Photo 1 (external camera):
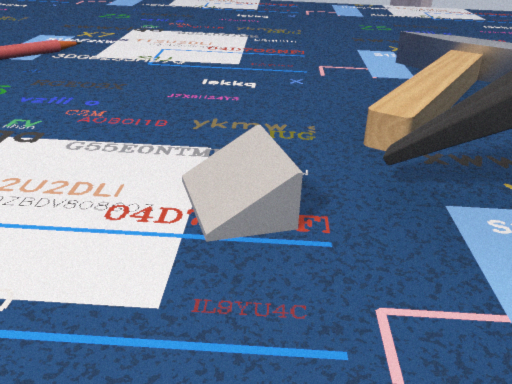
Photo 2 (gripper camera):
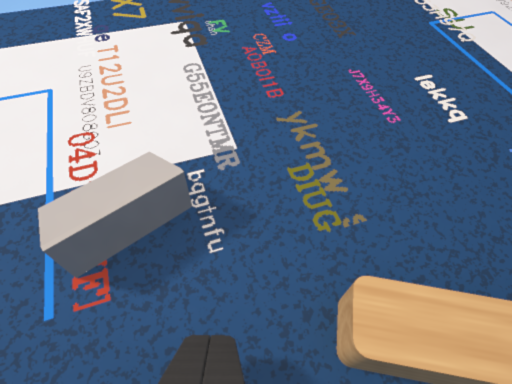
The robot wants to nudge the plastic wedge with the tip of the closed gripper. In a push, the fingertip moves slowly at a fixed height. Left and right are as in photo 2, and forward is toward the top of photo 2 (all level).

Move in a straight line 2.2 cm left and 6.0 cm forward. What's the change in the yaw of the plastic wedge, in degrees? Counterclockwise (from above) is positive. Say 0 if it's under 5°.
26

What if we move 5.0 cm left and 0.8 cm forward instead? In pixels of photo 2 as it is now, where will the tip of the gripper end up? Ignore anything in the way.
(45, 310)

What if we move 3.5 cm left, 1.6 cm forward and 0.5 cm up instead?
(98, 278)
